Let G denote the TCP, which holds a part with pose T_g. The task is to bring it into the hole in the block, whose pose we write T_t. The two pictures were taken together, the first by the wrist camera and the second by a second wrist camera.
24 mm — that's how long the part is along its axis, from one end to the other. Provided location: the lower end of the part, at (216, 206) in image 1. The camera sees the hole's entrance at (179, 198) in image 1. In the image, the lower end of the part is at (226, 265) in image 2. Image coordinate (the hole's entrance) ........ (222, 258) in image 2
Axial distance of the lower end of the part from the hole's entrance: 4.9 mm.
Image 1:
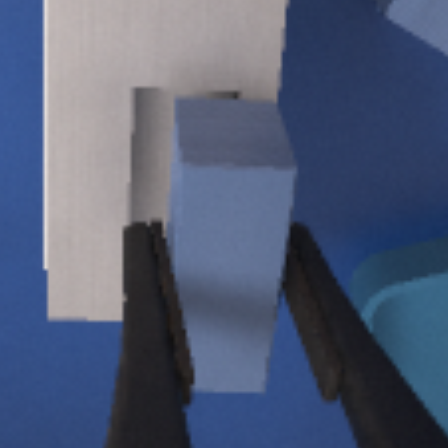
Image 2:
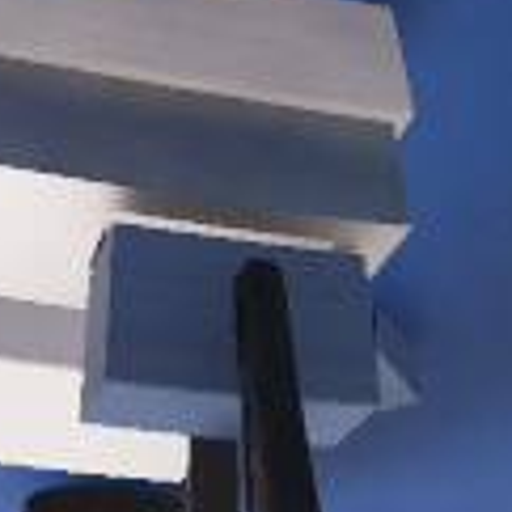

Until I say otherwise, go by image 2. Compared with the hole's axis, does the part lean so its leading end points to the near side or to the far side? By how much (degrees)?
0°
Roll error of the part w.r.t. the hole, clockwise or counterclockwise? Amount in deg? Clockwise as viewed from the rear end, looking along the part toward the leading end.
0°
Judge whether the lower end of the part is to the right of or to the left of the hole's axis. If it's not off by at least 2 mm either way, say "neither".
neither
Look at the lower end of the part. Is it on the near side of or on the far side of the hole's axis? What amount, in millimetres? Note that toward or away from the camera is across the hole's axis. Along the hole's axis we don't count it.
6 mm to the near side
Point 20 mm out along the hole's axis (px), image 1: (183, 260)
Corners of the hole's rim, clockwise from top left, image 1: (133, 87), (239, 92), (219, 298), (124, 293)
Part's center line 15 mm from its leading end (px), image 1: (222, 254)
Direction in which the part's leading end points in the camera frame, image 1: [0.08, -0.50, 0.86]
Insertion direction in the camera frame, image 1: [0.08, -0.50, 0.86]
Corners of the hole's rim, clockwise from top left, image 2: (111, 210), (359, 245), (318, 297), (87, 267)
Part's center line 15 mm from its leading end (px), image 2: (228, 357)
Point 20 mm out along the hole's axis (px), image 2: (224, 375)
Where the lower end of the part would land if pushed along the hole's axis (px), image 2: (225, 237)
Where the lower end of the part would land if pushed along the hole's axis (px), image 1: (214, 192)
